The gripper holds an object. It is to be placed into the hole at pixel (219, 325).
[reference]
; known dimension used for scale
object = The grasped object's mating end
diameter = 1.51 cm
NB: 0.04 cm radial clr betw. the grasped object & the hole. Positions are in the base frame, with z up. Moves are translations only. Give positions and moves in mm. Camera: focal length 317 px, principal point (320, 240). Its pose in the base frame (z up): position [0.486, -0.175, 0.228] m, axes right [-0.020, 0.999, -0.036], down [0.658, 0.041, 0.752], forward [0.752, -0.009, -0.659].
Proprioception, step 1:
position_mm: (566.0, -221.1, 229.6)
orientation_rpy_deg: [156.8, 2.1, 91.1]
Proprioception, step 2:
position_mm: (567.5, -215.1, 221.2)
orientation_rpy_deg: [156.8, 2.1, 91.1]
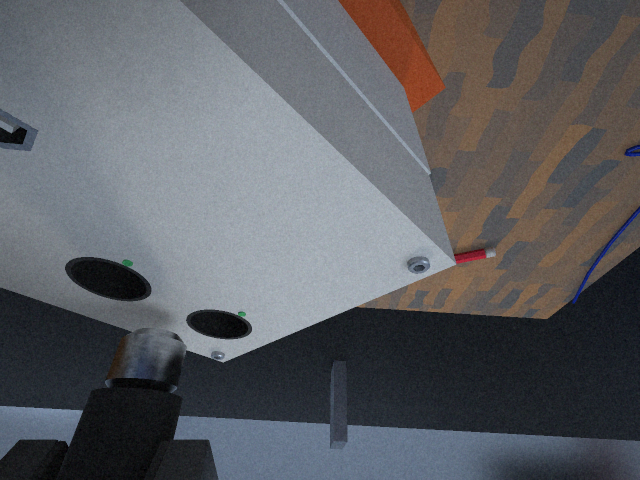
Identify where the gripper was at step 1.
(566.0, -221.1, 229.6)
